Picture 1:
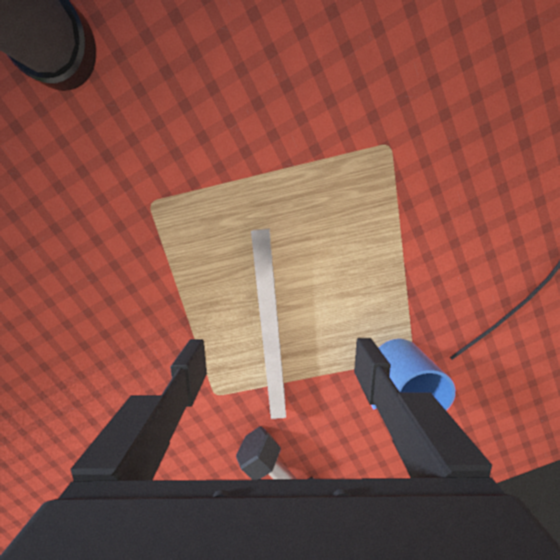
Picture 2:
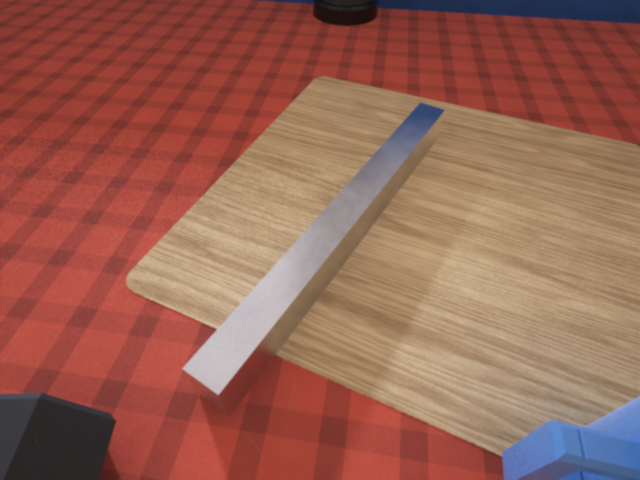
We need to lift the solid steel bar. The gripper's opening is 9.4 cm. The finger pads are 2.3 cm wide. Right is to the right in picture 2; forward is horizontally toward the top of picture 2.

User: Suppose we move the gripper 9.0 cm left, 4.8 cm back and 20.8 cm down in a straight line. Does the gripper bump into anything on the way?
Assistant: Yes.
